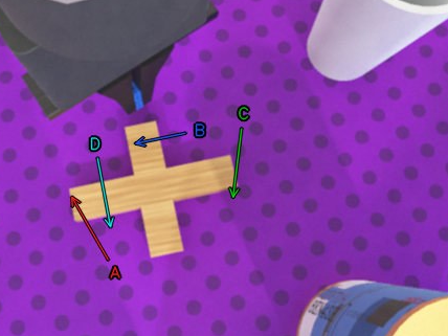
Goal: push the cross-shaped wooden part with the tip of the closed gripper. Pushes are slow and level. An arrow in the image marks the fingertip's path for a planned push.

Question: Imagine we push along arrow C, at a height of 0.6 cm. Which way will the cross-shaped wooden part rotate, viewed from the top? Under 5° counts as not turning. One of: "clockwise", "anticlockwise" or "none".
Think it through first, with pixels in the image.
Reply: The push goes from (241, 128) to (233, 197).
In the image, it goes mostly down.
The center of mass is at (153, 188).
The push's line passes right of the center of mass.
Pushing down, right of the center of mass, turns it clockwise.
Answer: clockwise
